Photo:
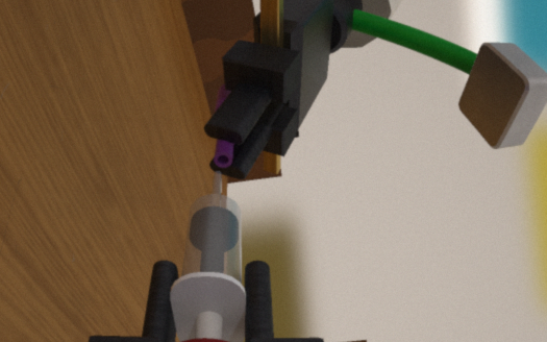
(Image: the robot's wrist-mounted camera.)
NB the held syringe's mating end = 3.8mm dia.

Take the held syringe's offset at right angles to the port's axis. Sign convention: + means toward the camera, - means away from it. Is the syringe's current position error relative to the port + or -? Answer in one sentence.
The error is -.
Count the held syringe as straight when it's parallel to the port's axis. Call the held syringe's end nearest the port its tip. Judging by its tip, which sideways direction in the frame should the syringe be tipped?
Right
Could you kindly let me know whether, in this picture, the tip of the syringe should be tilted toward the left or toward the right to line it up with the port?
The tip should be tilted toward the right.
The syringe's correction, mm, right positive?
1.5 mm
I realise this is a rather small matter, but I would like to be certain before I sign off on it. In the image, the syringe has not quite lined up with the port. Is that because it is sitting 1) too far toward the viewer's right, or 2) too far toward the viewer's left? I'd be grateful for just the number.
2
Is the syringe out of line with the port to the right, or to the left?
left
